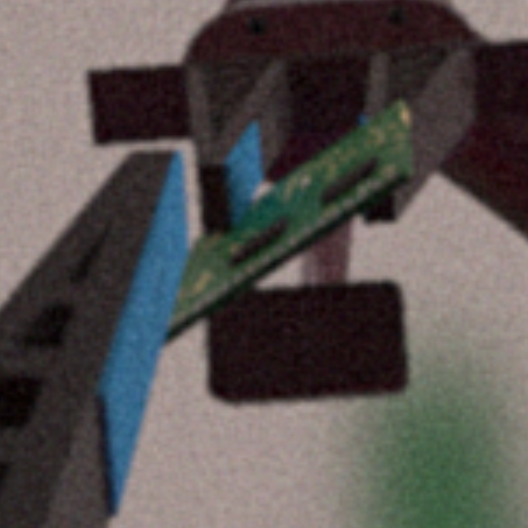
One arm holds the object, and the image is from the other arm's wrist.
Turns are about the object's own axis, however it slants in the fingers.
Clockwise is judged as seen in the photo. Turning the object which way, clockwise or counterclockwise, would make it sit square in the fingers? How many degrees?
clockwise, 30.5 deg
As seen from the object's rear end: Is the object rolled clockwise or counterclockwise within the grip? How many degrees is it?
clockwise, 30.5 deg
